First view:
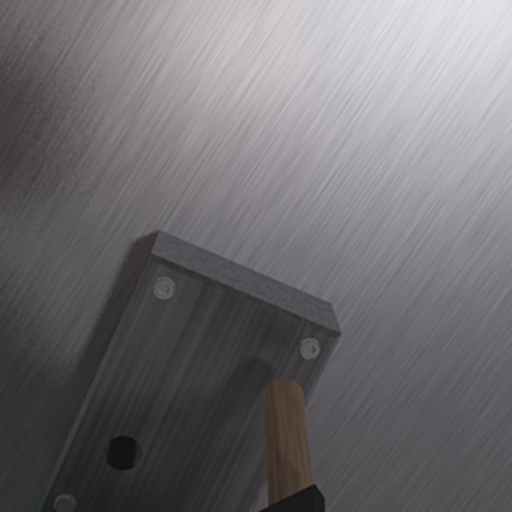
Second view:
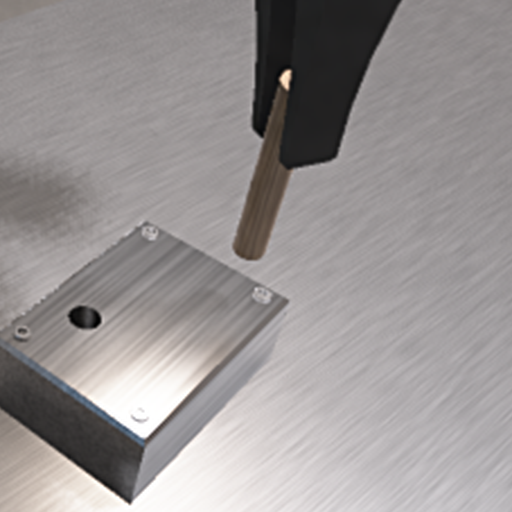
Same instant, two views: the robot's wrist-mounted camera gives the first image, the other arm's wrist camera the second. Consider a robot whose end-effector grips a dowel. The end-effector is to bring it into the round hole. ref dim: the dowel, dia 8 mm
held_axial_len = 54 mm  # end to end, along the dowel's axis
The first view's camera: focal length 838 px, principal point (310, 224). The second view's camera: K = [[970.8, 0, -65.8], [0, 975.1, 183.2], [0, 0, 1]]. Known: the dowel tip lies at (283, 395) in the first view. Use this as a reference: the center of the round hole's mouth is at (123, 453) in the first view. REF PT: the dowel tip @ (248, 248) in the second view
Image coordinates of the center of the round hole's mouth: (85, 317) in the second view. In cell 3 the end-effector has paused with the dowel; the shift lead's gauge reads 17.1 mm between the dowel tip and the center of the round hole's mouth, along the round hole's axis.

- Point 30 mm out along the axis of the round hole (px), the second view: (101, 224)
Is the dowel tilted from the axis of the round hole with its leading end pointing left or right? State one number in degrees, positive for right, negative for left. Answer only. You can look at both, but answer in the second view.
0
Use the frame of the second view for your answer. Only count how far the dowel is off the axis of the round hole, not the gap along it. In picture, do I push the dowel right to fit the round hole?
No
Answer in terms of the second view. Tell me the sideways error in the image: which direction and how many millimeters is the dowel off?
Right, 34 mm
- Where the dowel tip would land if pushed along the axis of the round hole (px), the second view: (233, 298)
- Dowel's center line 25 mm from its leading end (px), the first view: (290, 481)
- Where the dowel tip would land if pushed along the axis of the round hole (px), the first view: (278, 362)
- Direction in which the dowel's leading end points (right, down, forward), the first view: [-0.08, -0.41, 0.91]
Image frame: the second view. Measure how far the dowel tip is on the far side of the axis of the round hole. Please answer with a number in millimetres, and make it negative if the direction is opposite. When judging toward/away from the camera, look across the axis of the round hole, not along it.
+21
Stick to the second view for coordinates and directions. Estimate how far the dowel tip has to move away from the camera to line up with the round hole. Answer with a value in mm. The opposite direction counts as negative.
-21
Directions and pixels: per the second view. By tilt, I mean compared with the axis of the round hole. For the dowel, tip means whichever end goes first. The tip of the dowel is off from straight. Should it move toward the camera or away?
toward
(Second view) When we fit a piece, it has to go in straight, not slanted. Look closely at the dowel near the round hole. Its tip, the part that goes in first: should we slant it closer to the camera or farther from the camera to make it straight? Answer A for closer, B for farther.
A
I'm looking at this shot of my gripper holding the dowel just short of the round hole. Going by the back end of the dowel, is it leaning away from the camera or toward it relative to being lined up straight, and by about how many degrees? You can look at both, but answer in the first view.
Away from the camera, 11°
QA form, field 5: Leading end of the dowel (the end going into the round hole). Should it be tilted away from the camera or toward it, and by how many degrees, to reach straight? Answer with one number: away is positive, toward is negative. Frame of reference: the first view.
11°
